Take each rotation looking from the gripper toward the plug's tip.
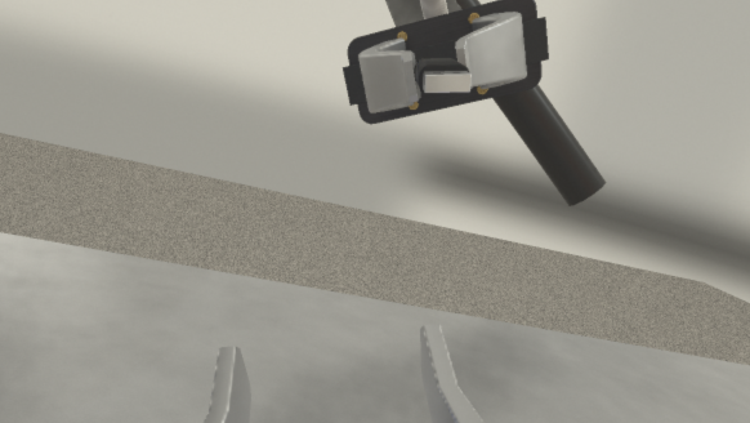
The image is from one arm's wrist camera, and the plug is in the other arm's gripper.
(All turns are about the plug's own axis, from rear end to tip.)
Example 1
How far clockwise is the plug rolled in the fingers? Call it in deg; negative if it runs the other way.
-12

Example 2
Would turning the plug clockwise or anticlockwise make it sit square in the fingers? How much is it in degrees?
Clockwise, 12°
